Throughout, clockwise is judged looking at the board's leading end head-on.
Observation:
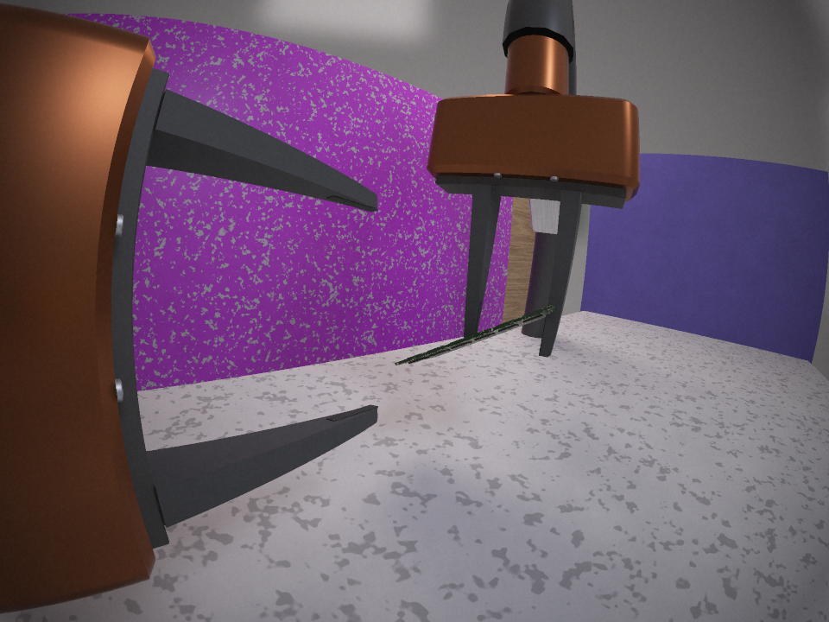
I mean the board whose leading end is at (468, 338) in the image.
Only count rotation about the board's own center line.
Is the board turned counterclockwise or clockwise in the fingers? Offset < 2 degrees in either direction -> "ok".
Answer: Counterclockwise
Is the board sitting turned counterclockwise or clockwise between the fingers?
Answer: Counterclockwise
